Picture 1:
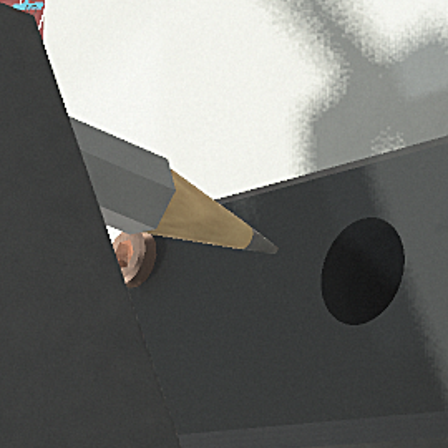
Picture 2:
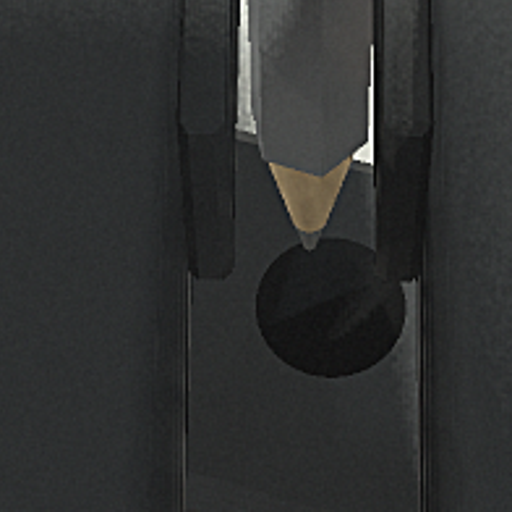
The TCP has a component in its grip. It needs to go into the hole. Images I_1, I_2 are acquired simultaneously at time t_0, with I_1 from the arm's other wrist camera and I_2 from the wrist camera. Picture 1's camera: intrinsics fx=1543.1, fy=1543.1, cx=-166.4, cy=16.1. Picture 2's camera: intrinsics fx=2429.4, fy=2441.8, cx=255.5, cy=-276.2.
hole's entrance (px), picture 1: [361, 270]
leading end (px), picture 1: [274, 250]
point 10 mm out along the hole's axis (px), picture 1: [276, 237]
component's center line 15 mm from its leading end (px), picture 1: [138, 192]
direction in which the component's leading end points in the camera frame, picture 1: [0.86, 0.37, 0.34]
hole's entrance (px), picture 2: [330, 306]
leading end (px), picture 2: [309, 244]
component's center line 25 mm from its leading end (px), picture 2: [309, 15]
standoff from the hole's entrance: 8.9 mm
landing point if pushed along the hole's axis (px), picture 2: [309, 308]
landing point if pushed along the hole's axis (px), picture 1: [350, 278]
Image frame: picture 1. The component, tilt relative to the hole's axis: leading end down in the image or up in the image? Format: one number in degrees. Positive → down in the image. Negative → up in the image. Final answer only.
1.7
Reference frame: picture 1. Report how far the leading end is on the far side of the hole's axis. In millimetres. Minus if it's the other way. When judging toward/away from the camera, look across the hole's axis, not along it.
0.9
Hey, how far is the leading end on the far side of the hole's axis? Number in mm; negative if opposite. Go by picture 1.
0.9
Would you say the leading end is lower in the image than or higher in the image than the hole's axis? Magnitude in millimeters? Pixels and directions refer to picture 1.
lower, 1.0 mm
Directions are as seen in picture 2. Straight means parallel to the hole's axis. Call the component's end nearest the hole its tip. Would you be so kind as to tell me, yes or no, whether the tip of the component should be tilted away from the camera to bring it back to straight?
Yes
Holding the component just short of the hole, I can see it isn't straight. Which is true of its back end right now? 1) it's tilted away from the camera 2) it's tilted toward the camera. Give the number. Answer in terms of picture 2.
1
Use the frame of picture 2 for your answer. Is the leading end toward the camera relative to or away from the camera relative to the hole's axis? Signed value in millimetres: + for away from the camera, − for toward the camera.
-0.2
